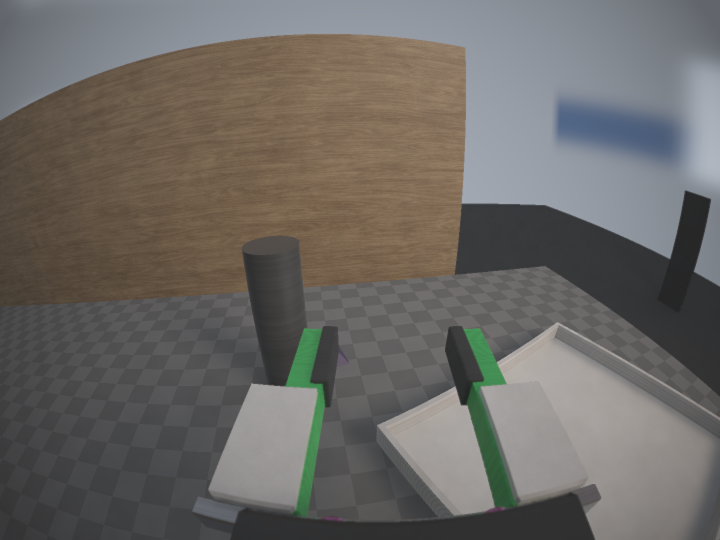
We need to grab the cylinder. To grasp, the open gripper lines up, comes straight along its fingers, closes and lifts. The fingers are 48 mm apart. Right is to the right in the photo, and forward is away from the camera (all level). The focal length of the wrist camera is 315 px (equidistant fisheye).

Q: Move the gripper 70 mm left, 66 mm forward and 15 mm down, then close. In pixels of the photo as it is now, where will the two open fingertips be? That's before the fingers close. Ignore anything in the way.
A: (243, 297) and (311, 299)

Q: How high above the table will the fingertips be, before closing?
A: 79 mm

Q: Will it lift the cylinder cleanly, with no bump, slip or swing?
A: Yes

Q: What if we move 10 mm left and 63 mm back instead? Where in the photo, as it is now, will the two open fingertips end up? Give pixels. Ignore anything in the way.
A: (292, 461) and (458, 462)

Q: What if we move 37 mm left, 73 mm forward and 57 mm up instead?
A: (282, 186) and (362, 184)
